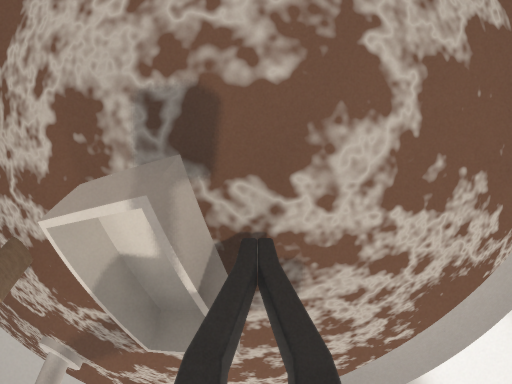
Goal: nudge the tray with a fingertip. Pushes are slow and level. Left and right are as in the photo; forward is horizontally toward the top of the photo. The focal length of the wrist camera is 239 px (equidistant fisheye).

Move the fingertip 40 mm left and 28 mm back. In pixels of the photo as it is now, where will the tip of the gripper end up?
[189, 284]

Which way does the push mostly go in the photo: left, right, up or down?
left

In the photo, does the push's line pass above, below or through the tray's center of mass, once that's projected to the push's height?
Below it

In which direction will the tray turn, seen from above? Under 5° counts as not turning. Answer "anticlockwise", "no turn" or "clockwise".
clockwise
